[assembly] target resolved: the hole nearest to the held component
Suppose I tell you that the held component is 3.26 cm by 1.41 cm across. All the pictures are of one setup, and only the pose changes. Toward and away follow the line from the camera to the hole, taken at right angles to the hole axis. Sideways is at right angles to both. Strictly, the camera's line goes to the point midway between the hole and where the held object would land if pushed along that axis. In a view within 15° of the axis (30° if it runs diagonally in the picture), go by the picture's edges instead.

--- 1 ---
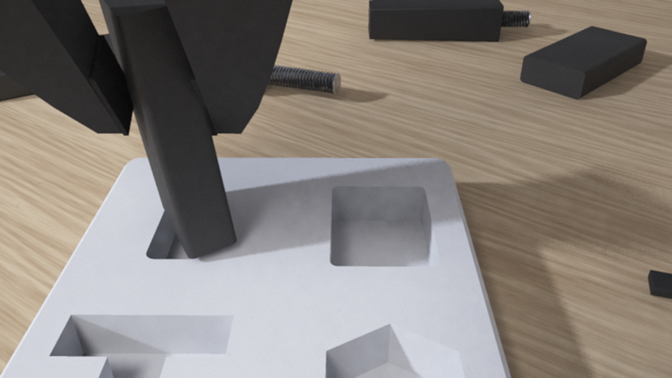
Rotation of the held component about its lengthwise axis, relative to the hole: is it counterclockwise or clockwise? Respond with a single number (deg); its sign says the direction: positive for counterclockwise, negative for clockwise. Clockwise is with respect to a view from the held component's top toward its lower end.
27.6
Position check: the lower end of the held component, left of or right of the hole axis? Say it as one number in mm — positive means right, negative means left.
3
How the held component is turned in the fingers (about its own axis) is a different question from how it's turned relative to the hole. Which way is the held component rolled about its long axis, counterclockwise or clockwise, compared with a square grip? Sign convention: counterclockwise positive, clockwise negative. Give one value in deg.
27.6
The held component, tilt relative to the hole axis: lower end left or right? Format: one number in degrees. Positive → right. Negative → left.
5.4
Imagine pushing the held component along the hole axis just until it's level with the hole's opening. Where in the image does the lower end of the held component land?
(198,227)

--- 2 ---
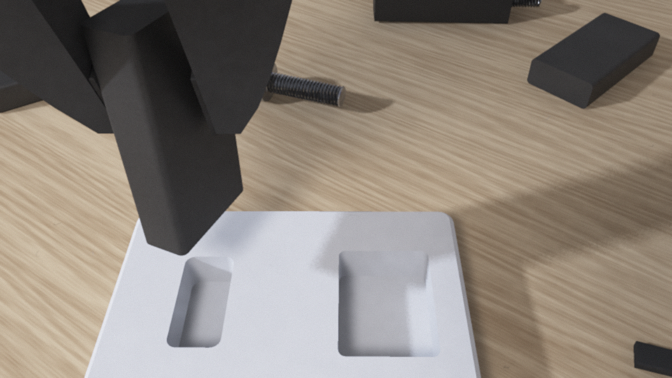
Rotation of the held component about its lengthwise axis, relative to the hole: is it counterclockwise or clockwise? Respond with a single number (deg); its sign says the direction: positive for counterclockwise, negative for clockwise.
-24.3
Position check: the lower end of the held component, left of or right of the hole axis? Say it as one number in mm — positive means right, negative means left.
5
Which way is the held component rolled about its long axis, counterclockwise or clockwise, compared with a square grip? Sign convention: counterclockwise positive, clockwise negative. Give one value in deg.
-24.3
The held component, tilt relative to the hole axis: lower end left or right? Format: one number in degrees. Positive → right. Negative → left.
-0.8
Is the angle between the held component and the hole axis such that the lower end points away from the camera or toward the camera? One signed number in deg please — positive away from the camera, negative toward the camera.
-3.1
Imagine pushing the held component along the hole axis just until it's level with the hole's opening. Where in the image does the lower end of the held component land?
(210,270)

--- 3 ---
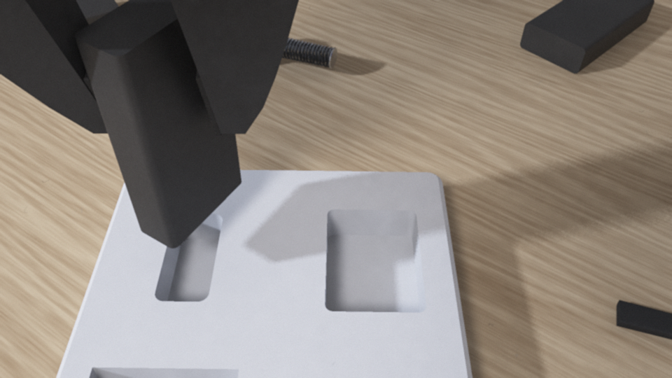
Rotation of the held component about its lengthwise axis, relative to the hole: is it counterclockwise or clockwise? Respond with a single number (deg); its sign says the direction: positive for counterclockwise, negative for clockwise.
-31.2
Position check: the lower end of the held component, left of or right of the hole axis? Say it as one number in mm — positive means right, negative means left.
4
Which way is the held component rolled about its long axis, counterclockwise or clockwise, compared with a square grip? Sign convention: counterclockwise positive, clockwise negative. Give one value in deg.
-31.2
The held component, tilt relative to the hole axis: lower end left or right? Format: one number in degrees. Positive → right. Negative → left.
-0.3
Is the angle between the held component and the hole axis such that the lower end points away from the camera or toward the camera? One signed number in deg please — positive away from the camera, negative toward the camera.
2.0
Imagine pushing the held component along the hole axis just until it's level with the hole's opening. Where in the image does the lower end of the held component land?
(201,238)

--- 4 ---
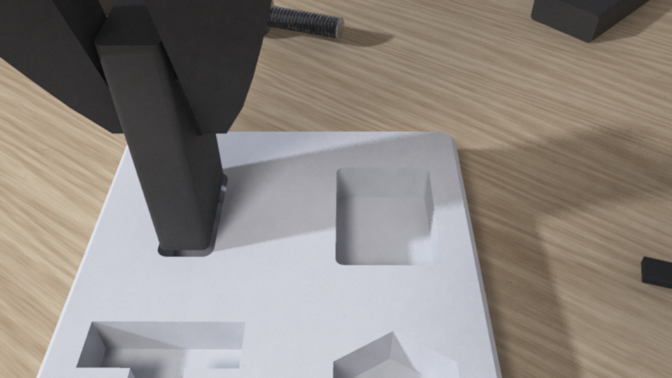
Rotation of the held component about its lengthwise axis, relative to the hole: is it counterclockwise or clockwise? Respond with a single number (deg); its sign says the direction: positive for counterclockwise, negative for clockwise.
0.0
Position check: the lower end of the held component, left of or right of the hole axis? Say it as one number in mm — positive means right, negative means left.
0
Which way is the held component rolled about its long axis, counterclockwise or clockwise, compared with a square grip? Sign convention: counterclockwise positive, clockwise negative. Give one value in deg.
0.0
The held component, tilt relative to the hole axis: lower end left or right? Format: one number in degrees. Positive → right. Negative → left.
0.0
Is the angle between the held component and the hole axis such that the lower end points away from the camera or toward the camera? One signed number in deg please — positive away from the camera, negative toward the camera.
0.0
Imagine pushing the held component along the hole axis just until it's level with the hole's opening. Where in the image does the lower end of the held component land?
(194,212)

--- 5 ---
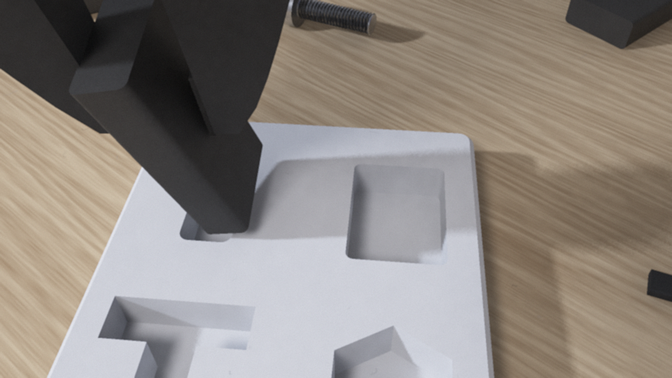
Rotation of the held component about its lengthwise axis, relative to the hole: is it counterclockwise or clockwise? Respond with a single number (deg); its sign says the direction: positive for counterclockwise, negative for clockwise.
-1.2
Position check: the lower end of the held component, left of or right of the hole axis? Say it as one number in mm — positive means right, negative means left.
6
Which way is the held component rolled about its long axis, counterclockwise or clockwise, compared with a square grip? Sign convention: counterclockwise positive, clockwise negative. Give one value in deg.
-4.5
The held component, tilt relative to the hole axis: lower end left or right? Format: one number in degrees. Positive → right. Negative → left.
17.2
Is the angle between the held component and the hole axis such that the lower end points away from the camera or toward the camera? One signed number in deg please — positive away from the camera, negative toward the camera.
8.2
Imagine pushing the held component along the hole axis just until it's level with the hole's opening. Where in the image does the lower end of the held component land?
(237,203)

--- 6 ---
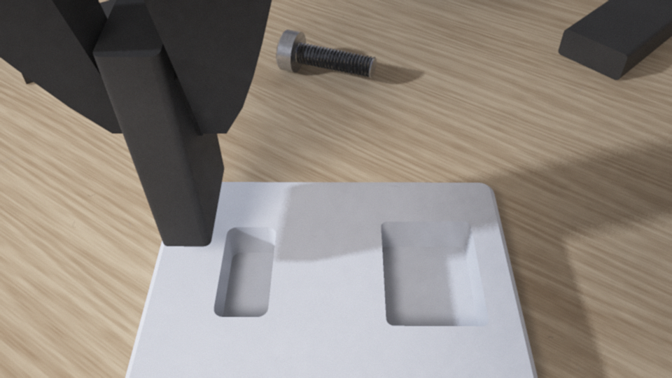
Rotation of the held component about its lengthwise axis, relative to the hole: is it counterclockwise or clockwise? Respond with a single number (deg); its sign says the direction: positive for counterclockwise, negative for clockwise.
0.0
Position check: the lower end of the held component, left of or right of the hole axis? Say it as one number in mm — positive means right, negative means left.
-11
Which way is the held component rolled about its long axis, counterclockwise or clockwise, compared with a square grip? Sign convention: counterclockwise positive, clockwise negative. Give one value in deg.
0.0
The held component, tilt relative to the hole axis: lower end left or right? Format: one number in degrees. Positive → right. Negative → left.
0.9
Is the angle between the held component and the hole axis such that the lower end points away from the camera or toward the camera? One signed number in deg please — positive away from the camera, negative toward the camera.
2.8
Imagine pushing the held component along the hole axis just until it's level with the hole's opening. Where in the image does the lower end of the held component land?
(204,241)

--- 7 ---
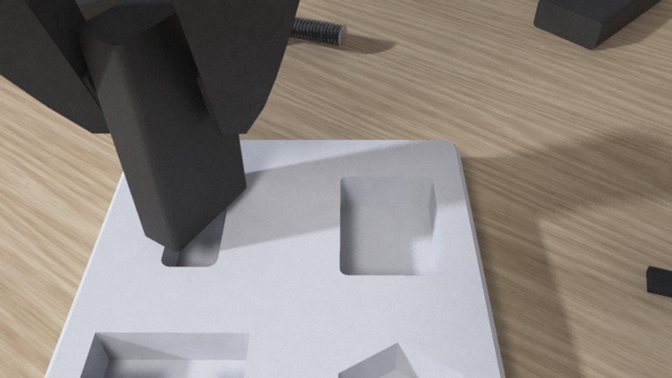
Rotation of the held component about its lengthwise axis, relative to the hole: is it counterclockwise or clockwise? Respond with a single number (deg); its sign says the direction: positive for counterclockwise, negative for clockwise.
-31.8
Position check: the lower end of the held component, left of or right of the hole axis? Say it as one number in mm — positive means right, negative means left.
1
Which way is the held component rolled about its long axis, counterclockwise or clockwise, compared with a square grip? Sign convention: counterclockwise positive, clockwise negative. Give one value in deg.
-31.8
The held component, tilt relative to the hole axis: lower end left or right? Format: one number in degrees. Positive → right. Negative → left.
0.0
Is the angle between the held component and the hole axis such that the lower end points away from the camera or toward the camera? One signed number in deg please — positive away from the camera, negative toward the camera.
0.0
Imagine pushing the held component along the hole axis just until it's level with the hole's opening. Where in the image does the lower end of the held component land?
(199,216)

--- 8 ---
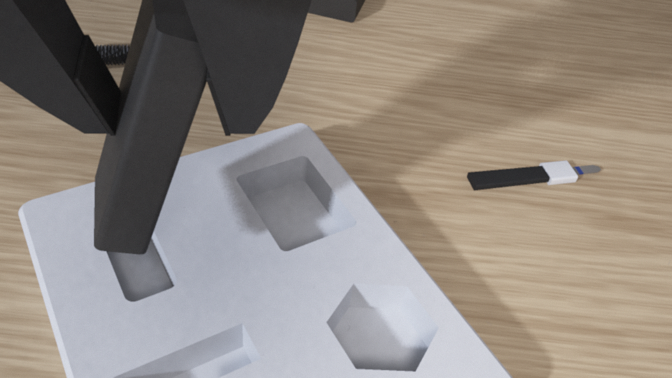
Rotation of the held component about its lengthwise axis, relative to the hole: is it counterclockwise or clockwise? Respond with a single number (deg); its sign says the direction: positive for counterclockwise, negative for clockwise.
-15.4
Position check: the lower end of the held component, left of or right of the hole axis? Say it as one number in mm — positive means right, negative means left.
-2
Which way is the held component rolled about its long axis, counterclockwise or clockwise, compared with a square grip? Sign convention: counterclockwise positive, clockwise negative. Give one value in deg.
17.9
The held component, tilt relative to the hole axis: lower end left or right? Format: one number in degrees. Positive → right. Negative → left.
-21.2
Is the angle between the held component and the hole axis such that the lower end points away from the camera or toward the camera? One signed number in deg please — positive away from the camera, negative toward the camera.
-1.5
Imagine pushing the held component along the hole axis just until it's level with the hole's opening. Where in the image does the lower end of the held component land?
(132,264)
